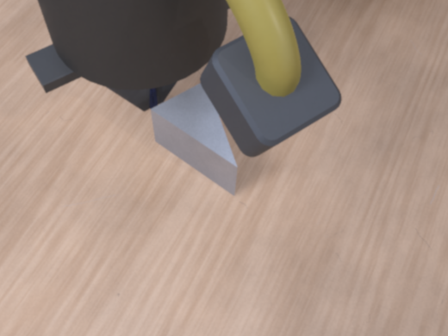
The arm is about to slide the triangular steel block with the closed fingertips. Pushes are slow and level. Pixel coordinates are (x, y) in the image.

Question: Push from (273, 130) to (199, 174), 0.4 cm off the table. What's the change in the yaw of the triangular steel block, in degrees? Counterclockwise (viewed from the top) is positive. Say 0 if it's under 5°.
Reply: -59
